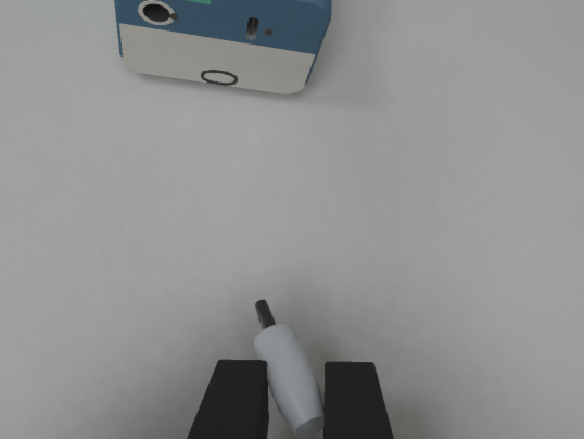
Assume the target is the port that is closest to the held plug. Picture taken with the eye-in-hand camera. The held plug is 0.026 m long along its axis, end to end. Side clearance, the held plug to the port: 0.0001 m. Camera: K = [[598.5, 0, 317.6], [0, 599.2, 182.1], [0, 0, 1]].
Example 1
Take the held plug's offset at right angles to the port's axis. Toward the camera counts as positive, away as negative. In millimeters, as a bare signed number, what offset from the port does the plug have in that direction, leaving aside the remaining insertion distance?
-2.0

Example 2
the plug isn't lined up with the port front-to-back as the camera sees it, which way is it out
back, away from the camera

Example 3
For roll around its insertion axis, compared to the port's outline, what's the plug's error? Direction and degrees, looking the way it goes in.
Counterclockwise 13°

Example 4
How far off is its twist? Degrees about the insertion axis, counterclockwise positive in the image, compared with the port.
+13

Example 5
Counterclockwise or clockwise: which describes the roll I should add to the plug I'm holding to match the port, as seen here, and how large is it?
Clockwise, 13°.

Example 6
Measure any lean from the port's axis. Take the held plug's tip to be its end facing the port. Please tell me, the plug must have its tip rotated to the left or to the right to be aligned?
To the right.

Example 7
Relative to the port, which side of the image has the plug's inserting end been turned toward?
Left

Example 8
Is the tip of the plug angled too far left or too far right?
Too far left

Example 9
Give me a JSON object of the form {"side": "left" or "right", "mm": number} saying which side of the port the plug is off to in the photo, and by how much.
{"side": "right", "mm": 6.8}

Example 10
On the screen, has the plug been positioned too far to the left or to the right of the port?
It has been positioned too far to the right.

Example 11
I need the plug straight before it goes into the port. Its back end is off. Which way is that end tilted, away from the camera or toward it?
Toward the camera.

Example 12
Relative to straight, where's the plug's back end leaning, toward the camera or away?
It's leaning toward the camera.

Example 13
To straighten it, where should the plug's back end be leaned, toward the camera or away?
It should be leaned away from the camera.
